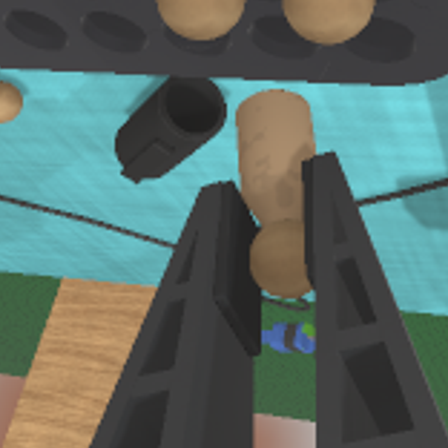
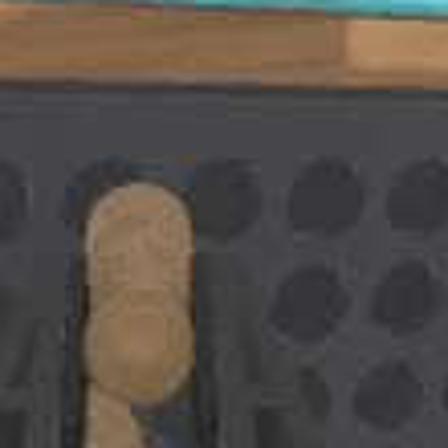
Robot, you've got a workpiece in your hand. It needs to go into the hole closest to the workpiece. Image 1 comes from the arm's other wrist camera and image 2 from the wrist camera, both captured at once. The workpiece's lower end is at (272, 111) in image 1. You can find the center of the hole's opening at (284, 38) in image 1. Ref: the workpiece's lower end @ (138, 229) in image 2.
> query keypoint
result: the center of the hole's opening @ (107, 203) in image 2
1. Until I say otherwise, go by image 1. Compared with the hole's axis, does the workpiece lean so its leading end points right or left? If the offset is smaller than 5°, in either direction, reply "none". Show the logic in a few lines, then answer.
Leading end at (272, 111)
30 mm back along its center line: (288, 265)
If it were straight, that would be at (234, 274)
The difference has a component of 49.8 px right
At about 6.46 px/mm, that's 49.8 / 6.46 = 7.7 mm
Its back end leans asin(7.7 / 30) = 15° that way, so its leading end points left
Answer: Left
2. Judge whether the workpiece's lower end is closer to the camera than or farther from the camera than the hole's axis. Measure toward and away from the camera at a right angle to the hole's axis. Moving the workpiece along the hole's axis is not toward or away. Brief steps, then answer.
Image 1: leading end at (272, 111), hole at (284, 38)
Image 2: leading end at (138, 229), hole at (107, 203)
Let g be the gap along the axis, d the offset away from image 1's camera, and s the offset to the right in image 1
s ≈ 1.0 mm
In image 1 it looks 13.2 mm out along the axis: 0.82 g + 0.57 d = 13.2
In image 2 it looks 1.0 mm across the axis (right is positive): 0.88 d - 0.47 s = 1.0
Solving: g = 14.9 mm, d = 1.7 mm
Answer: Farther
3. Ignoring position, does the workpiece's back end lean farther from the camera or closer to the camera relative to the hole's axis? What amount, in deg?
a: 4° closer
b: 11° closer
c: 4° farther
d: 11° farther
b
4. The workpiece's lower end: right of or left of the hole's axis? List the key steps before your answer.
Leading end at (272, 111), hole at (284, 38)
Gap along the axis ≈ 14.8 mm
Pushed straight in, it lands at (288, 44)
Its miss has a component of 5.4 px right
Scale that way ≈ 5.34 px/mm
Offset = 5.4 / 5.34 = 1.0 mm
Answer: Right
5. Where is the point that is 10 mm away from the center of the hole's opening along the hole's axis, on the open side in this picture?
(273, 82)
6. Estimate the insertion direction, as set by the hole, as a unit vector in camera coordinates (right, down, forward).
[0.18, -0.83, 0.53]
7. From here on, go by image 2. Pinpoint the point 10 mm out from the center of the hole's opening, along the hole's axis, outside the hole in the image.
(128, 229)
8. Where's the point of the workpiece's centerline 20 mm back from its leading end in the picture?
(139, 305)
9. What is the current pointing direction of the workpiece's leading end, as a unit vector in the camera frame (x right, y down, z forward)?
[-0.02, -0.34, 0.94]
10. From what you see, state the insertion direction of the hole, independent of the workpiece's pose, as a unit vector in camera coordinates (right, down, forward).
[-0.33, -0.28, 0.90]
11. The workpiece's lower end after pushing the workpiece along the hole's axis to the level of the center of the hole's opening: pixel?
(106, 191)
